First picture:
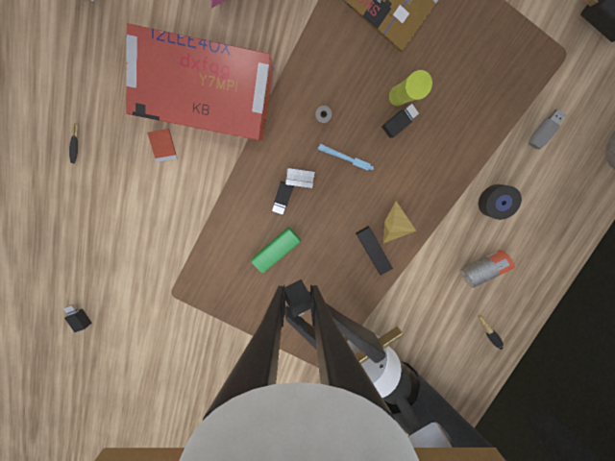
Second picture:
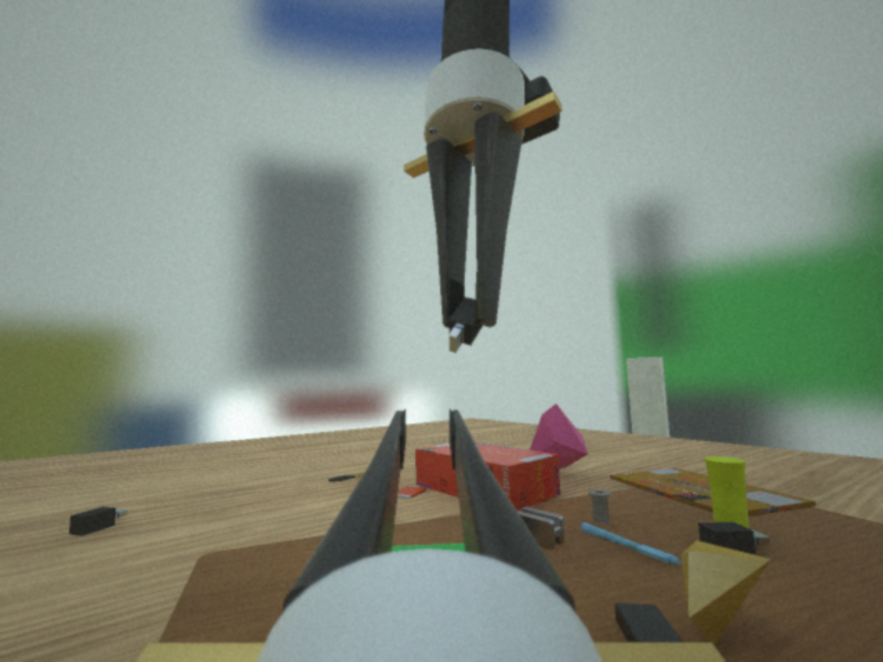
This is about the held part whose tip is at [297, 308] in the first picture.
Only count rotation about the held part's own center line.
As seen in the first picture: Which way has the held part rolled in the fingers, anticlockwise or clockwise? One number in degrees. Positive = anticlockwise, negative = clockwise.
27
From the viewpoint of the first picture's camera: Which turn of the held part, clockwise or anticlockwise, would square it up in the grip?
Clockwise
